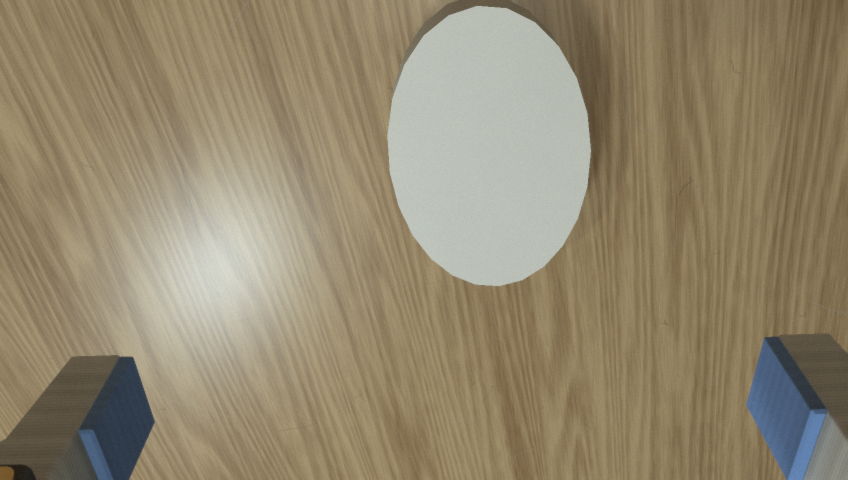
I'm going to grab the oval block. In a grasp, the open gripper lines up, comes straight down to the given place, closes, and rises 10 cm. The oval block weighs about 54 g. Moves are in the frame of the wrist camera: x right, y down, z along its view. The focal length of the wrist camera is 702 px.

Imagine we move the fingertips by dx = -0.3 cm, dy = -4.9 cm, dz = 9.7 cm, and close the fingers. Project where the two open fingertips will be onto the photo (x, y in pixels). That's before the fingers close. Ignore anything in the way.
(255, 171) and (599, 158)

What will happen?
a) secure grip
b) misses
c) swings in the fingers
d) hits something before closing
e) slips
a

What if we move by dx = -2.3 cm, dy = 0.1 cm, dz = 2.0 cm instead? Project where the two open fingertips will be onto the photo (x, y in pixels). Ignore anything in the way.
(72, 374) and (596, 358)
